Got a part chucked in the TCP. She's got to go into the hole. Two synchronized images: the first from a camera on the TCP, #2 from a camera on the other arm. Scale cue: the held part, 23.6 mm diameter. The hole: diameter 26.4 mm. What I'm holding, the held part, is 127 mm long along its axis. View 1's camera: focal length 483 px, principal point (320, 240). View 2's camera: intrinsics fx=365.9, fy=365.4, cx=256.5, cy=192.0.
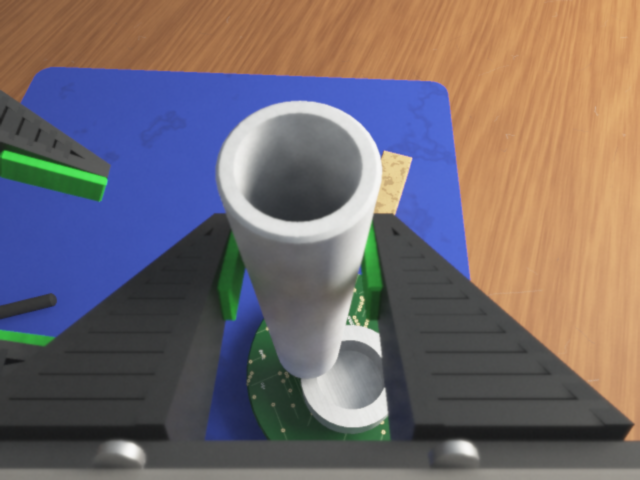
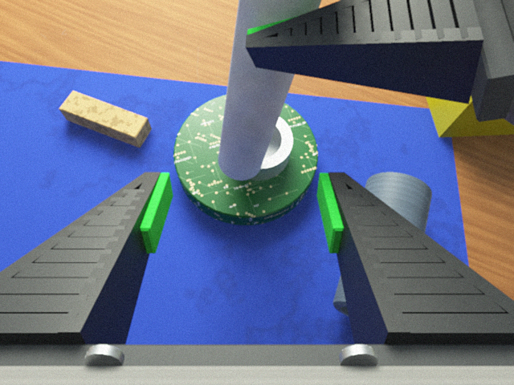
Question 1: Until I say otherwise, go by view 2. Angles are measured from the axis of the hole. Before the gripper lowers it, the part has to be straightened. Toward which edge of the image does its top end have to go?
Left
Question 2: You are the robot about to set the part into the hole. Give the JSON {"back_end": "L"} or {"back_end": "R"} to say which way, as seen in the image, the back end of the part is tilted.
{"back_end": "R"}
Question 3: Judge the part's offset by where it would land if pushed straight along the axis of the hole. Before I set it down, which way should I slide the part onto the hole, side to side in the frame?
Right
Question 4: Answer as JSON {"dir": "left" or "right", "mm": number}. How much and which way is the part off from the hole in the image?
{"dir": "left", "mm": 9.6}
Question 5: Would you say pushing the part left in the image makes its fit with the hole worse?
Yes
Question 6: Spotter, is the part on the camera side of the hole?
Yes
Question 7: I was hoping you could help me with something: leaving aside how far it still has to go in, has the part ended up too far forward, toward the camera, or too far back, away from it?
forward
